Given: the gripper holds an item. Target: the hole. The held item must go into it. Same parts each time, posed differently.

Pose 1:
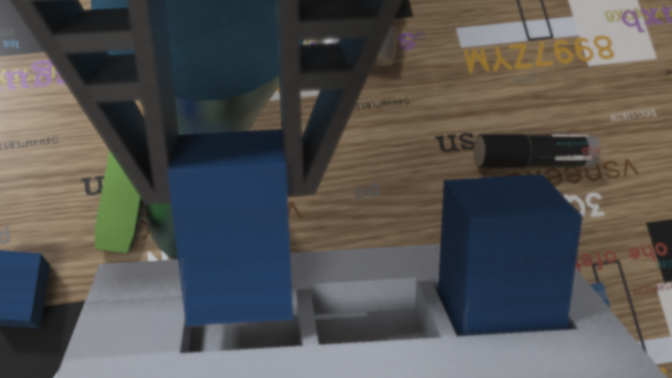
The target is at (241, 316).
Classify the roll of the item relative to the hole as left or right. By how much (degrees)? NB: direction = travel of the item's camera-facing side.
0.0°
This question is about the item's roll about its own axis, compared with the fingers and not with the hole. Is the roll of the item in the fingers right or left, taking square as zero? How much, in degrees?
0.0°
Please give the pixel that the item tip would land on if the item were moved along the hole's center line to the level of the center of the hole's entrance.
(241, 316)
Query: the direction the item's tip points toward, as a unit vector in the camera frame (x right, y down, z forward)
[0.05, 0.90, 0.43]

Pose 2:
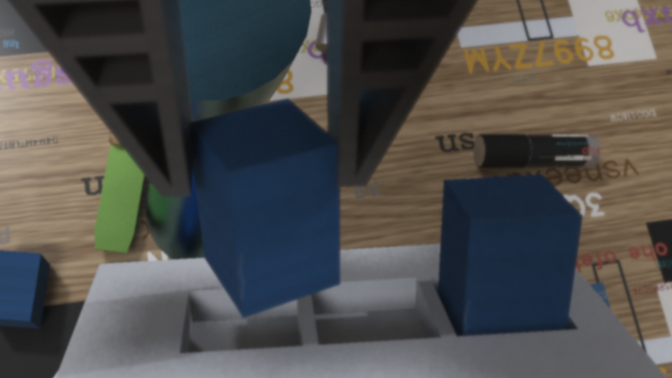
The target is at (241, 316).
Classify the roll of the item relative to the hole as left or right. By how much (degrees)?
Right, 22.6°
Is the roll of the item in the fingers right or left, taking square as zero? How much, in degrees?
Right, 22.6°
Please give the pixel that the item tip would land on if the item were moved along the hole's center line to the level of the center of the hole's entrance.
(272, 313)
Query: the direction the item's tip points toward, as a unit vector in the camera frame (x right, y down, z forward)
[0.04, 0.82, 0.58]

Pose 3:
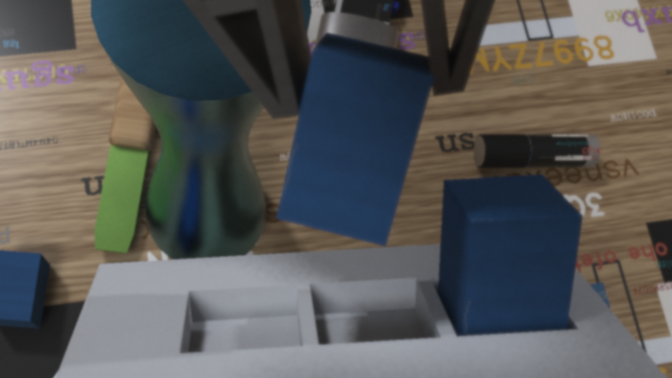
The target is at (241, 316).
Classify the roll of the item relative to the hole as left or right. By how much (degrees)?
Left, 11.9°
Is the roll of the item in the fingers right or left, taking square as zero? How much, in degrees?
Right, 3.3°
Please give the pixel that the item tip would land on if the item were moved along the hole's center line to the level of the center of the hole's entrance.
(337, 309)
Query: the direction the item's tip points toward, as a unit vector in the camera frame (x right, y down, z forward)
[-0.20, 0.90, 0.40]

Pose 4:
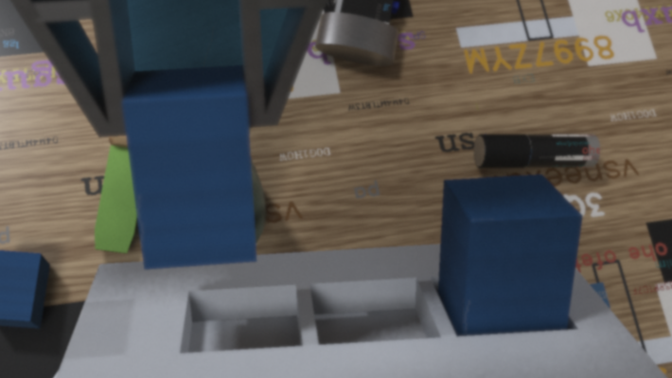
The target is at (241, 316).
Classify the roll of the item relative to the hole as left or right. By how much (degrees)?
Right, 2.3°
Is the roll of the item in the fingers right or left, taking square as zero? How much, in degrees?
0.0°
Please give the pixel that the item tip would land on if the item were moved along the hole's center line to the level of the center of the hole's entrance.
(209, 319)
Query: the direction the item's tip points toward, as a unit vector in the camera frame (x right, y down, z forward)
[0.04, 0.90, 0.44]

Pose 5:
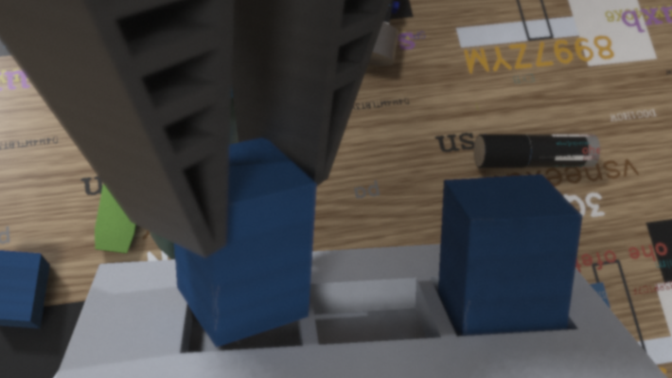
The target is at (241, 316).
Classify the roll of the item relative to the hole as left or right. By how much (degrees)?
Right, 25.4°
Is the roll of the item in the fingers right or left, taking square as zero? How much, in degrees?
Left, 23.6°
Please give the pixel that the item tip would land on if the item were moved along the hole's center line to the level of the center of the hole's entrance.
(241, 310)
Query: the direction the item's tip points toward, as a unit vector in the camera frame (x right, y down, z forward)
[-0.03, 0.83, 0.55]

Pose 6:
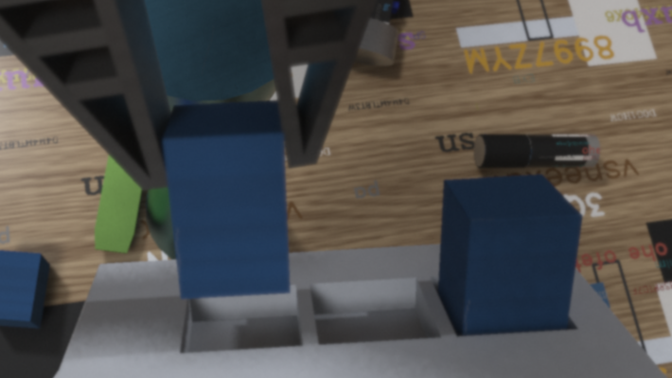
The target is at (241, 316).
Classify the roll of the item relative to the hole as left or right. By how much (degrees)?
0.0°
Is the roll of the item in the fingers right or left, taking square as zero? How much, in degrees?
Right, 0.5°
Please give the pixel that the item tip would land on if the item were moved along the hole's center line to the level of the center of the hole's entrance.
(240, 316)
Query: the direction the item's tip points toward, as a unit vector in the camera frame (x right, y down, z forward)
[0.04, 0.90, 0.43]
